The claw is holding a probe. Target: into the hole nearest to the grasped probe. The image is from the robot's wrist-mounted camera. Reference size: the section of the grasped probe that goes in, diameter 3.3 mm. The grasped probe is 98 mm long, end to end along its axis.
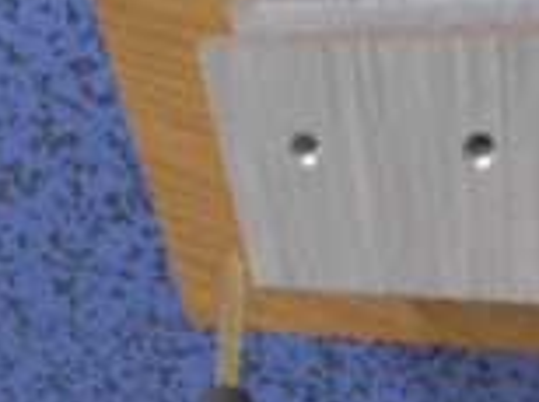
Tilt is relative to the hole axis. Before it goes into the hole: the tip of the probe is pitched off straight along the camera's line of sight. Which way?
Away from the lens

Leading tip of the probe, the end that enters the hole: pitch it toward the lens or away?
Toward the lens

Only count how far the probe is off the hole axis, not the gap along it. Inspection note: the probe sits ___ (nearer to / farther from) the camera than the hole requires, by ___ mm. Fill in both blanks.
Nearer to, 2.2 mm

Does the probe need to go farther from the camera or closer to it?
Farther from the camera, by 2.2 mm.

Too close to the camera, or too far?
Too close.

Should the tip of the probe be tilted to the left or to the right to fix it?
The tip should be tilted to the right.

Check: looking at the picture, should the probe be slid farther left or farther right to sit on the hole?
Farther right

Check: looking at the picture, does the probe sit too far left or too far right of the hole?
Too far left
